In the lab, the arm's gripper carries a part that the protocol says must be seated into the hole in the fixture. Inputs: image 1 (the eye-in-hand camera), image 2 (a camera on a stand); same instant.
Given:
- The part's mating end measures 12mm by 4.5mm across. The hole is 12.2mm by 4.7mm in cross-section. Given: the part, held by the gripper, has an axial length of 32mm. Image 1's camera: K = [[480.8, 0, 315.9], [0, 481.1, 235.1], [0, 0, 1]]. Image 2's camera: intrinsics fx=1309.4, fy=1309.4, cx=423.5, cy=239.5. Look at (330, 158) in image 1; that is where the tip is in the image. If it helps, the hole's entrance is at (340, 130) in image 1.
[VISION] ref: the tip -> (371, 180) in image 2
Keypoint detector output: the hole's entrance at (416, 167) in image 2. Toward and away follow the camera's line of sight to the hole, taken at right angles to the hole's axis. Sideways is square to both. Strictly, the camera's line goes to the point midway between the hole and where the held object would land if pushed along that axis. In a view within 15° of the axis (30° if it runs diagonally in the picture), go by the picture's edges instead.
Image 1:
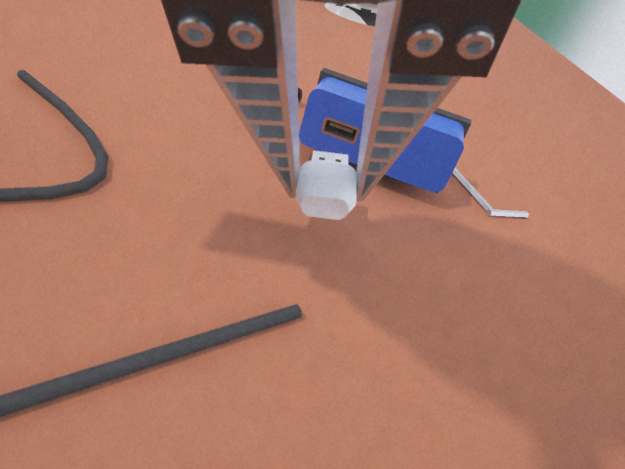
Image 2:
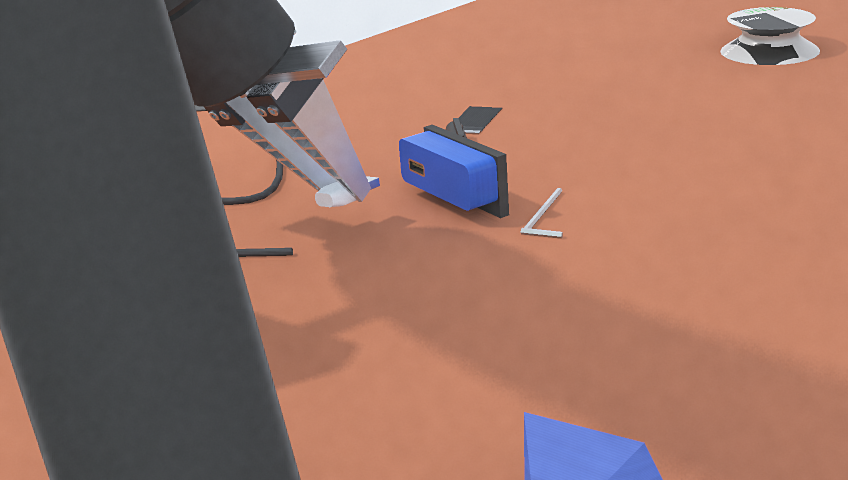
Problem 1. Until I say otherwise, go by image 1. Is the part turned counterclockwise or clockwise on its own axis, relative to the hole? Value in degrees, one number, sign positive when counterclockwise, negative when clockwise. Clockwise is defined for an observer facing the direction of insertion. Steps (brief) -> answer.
Across its tip, its midline runs from (312, 156) to (348, 160)
Matched to the hole, that would run from (312, 153) to (347, 163)
So it's rolled about 9° counterclockwise
Answer: 9

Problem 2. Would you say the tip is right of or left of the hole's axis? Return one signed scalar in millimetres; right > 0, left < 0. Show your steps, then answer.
Tip at (330, 158), hole at (340, 130)
Gap along the axis ≈ 28.9 mm
Pushed straight in, it lands at (347, 128)
Its miss has a component of 5.4 px right
Scale that way ≈ 2.61 px/mm
Offset = 5.4 / 2.61 = 2.1 mm
Answer: 2.1

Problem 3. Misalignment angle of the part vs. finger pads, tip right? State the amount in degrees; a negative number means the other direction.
2

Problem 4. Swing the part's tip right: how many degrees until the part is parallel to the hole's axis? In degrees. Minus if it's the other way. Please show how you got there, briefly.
Tip at (330, 158)
30 mm back along its center line: (325, 204)
If it were straight, that would be at (305, 200)
The difference has a component of 18.5 px right
At about 3.53 px/mm, that's 18.5 / 3.53 = 5.2 mm
Its tail end leans asin(5.2 / 30) = 10° that way, so its tip points left
Answer: 10

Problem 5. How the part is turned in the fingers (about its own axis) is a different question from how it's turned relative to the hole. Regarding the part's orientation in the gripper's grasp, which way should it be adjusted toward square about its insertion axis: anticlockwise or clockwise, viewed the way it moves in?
Anticlockwise

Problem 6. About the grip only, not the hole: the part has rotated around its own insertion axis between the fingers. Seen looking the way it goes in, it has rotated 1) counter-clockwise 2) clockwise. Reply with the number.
2

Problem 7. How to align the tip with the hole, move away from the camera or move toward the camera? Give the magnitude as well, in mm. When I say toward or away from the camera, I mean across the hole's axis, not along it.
Away, 2.1 mm

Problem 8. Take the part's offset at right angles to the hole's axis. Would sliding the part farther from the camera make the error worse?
No
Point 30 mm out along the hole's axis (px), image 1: (321, 161)
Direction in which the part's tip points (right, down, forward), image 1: [0.07, -0.56, 0.82]
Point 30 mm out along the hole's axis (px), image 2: (367, 183)
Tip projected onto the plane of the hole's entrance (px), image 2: (419, 166)

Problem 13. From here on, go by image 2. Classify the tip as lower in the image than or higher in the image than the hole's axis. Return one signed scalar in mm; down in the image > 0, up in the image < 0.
-0.4
